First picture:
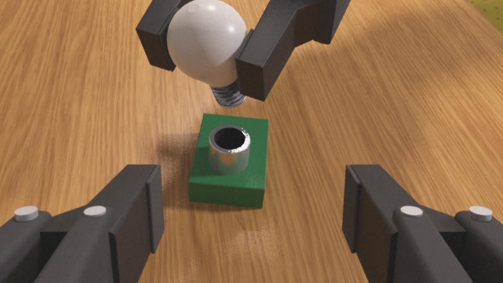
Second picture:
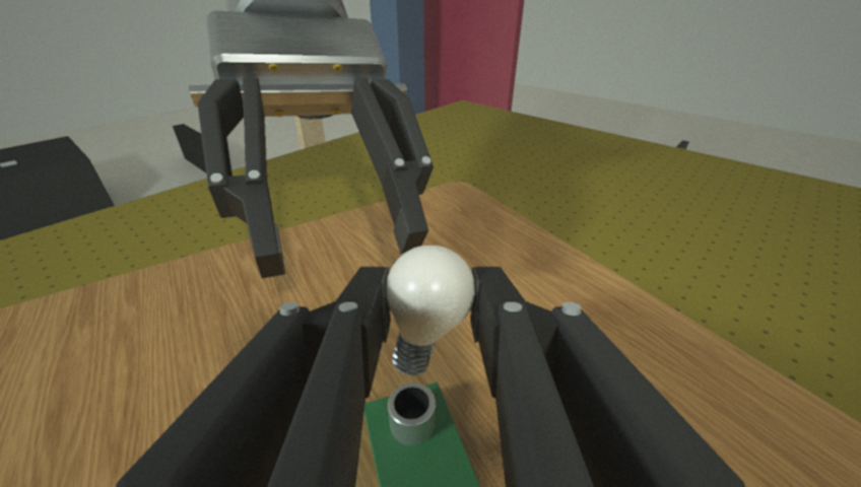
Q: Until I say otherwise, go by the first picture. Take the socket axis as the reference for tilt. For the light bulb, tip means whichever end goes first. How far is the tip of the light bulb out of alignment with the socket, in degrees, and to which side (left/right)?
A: 19 degrees, right

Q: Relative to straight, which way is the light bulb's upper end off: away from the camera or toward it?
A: Its upper end is off toward the camera.

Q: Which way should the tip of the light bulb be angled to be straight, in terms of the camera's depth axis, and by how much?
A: Toward the camera, 8°

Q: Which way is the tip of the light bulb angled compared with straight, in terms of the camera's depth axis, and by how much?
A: Away from the camera, 8°
